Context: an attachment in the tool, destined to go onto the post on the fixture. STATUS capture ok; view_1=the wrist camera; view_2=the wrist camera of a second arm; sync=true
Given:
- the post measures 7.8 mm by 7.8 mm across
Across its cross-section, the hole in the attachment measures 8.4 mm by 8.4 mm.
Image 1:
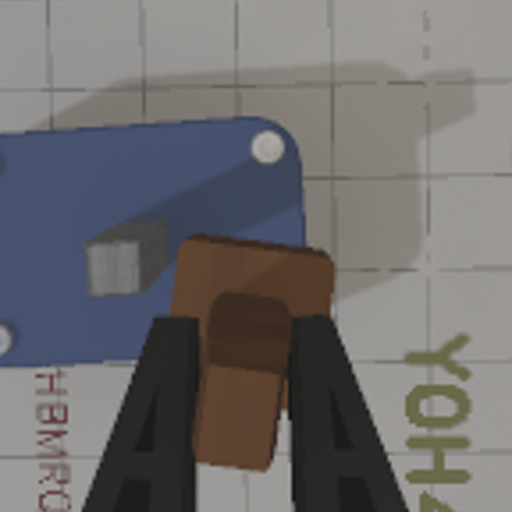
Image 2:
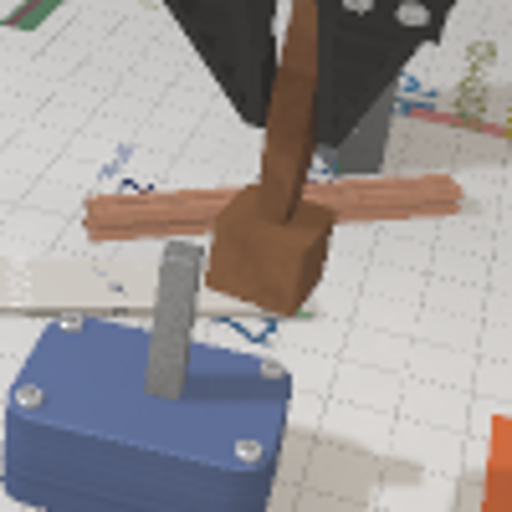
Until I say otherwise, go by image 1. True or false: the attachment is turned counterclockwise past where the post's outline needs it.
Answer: False

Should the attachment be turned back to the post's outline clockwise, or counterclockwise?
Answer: counterclockwise

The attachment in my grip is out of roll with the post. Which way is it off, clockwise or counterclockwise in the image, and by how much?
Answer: Clockwise, by 11°.

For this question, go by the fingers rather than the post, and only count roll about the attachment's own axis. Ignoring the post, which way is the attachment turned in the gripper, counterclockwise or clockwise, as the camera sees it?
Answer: It's turned clockwise in the gripper.

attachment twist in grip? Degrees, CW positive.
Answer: +8°

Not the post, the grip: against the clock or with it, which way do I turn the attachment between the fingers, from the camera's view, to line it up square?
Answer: against

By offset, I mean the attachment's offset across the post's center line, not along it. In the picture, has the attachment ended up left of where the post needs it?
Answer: No

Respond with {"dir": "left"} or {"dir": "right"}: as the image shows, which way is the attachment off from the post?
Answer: {"dir": "right"}

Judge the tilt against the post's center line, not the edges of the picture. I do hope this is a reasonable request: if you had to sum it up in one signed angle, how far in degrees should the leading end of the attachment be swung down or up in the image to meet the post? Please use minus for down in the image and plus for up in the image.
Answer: +2°

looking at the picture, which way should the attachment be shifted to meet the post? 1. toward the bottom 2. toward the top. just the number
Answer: 2

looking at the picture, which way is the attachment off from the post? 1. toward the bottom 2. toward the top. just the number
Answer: 1

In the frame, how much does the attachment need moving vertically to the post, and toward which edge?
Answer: 5.6 mm, toward the top edge
